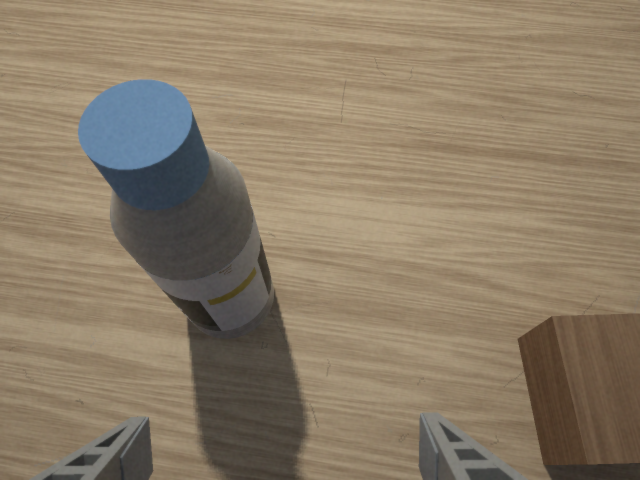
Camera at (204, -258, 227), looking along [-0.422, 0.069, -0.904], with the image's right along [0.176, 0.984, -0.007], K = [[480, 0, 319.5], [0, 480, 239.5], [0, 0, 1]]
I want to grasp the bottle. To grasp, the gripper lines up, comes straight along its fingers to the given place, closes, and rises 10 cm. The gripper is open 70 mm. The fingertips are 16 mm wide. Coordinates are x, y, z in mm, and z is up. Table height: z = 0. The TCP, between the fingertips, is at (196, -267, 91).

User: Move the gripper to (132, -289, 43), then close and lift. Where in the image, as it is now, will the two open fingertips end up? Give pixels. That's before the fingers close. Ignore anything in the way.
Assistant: (130, 289) and (303, 287)

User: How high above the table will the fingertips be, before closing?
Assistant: 43 mm

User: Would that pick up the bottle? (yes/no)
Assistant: yes
